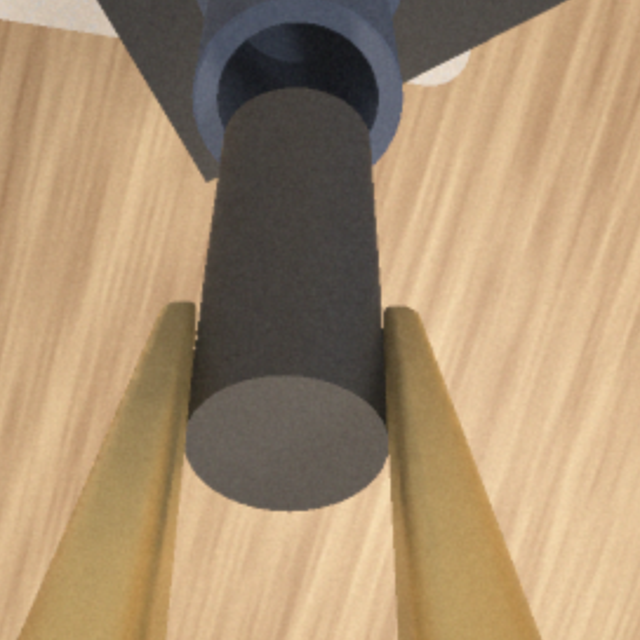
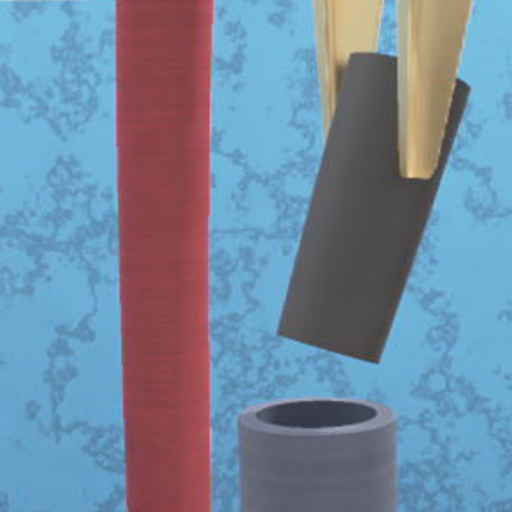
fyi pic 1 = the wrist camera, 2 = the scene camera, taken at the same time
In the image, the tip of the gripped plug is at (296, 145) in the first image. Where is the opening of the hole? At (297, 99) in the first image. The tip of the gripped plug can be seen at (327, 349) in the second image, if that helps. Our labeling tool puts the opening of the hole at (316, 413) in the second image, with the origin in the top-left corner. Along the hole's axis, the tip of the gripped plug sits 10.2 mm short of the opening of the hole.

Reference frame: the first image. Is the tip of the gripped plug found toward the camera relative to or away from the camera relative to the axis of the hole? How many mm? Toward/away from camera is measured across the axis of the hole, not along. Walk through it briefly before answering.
The first image: tip at (296, 145), hole at (297, 99)
The second image: tip at (327, 349), hole at (316, 413)
Let g be the gap along the axis, d the offset away from the first image's camera, and s the offset to the right in the first image
s ≈ -0.1 mm
In the first image it looks 5.4 mm out along the axis: 0.32 g + 0.95 d = 5.4
In the second image it looks 10.2 mm out along the axis: 0.97 g + 0.11 d + 0.2 s = 10.2
Solving: g = 10.3 mm, d = 2.2 mm
Answer: away, 2.2 mm
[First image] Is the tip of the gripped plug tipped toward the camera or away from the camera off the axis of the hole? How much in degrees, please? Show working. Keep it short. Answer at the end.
If it were straight, the gripped plug would be seen about 20° from end-on
It's seen about 40° from end-on
Its rear end leans 40 - 20 = 20° away from the camera, so its tip points toward the camera
Answer: toward, 20°
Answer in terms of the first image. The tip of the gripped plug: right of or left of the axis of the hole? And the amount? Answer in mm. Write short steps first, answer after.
Tip at (296, 145), hole at (297, 99)
Gap along the axis ≈ 10.2 mm
Pushed straight in, it lands at (297, 116)
Its miss has a component of 0.7 px left
Scale that way ≈ 8.3 px/mm
Offset = 0.7 / 8.3 = 0.1 mm
Answer: left, 0.1 mm
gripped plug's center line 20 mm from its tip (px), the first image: (292, 265)
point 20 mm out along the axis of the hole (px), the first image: (297, 157)
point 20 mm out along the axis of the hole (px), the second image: (313, 289)
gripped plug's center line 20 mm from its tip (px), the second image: (363, 228)
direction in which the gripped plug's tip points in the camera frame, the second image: [-0.28, 0.96, 0.07]
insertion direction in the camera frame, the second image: [0.03, 0.98, 0.22]
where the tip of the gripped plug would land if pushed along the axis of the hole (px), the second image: (328, 412)
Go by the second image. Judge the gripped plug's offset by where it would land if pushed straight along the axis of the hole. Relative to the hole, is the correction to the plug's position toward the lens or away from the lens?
Toward the lens
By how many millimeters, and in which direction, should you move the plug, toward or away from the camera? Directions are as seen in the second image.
1.0 mm toward the camera
